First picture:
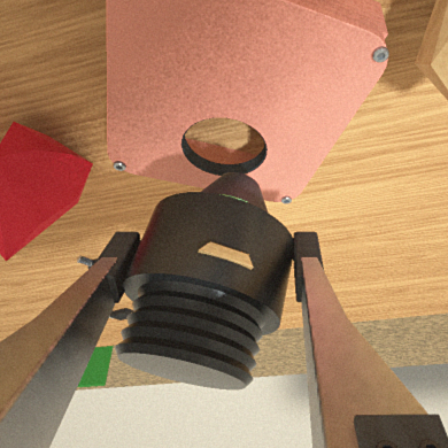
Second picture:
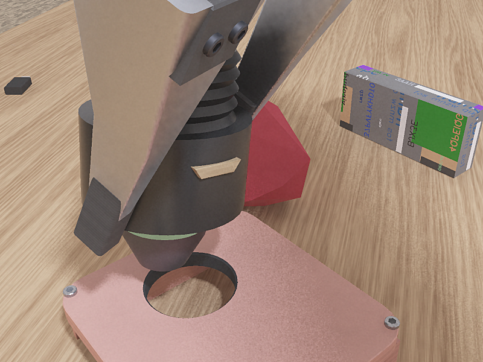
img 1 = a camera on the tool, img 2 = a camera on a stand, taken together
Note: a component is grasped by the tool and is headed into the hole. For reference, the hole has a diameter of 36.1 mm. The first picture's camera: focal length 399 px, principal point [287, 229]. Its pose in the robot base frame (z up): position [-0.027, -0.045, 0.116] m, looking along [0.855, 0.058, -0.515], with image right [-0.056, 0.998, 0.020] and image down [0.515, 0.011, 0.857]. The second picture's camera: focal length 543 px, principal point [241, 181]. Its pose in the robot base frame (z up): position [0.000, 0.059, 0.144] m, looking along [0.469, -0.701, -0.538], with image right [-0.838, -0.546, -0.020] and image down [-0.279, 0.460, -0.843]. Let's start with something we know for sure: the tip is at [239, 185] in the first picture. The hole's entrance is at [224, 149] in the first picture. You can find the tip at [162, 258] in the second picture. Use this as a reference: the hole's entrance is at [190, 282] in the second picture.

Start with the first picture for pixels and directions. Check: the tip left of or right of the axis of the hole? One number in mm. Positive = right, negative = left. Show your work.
Tip at [239, 185], hole at [224, 149]
Gap along the axis ≈ 14.7 mm
Pushed straight in, it lands at [241, 160]
Its miss has a component of 16.9 px right
Scale that way ≈ 2.25 px/mm
Offset = 16.9 / 2.25 = 7.5 mm
So: 7.5

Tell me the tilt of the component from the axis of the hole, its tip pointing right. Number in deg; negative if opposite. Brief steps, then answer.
Tip at [239, 185]
50 mm back along its center line: [208, 290]
If it were straight, that would be at [234, 292]
The difference has a component of 26.4 px left
At about 2.7 px/mm, that's 26.4 / 2.7 = 9.8 mm
Its tail end leans asin(9.8 / 50) = 11° that way, so its tip points right
So: 11

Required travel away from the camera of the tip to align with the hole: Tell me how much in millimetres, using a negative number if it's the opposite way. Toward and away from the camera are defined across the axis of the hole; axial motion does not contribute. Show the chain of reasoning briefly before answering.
The first picture: tip at [239, 185], hole at [224, 149]
The second picture: tip at [162, 258], hole at [190, 282]
Let g be the gap along the axis, d the offset away from the first picture's camera, and s the offset to the right in the first picture
s ≈ 7.5 mm
In the first picture it looks 14.8 mm out along the axis: 0.74 g + 0.67 d - 0.02 s = 14.8
In the second picture it looks -9.6 mm across the axis (right is positive): -0.68 d - 0.73 s = -9.6
Solving: g = 14.7 mm, d = 6.1 mm
So: -6.1
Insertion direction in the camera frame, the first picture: [-0.02, -0.86, 0.51]
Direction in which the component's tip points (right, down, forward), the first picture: [0.18, -0.84, 0.51]
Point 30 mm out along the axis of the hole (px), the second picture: [184, 222]
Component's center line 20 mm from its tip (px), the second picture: [164, 211]
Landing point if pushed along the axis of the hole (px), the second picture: [166, 286]
